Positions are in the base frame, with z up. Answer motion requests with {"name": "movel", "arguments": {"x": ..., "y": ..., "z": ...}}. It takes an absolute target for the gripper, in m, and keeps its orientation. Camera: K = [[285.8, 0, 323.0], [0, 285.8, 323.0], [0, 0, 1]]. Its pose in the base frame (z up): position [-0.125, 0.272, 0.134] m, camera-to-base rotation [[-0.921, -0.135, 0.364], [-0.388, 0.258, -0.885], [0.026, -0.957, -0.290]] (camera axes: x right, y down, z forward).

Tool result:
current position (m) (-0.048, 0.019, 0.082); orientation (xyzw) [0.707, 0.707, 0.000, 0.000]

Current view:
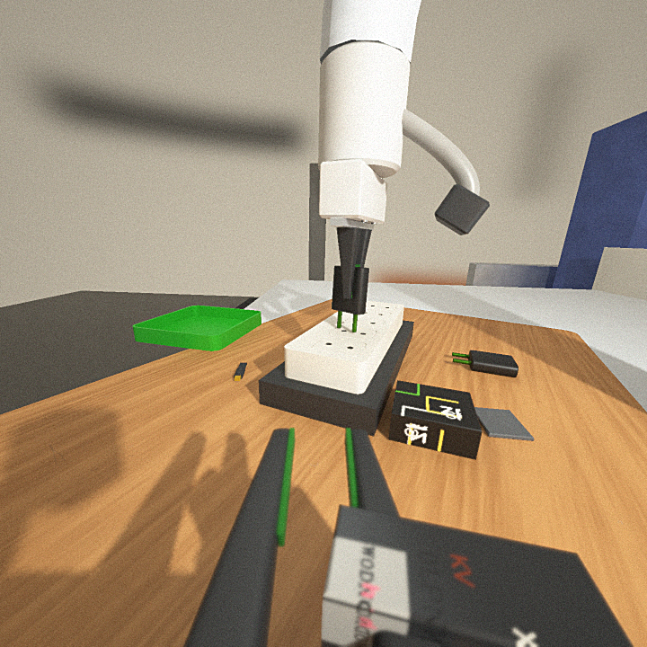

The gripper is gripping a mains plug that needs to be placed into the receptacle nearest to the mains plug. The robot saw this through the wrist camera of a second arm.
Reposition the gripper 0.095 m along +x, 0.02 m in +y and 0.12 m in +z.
{"name": "movel", "arguments": {"x": 0.047, "y": 0.039, "z": 0.202}}
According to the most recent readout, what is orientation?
[0.707, 0.707, 0.000, 0.000]
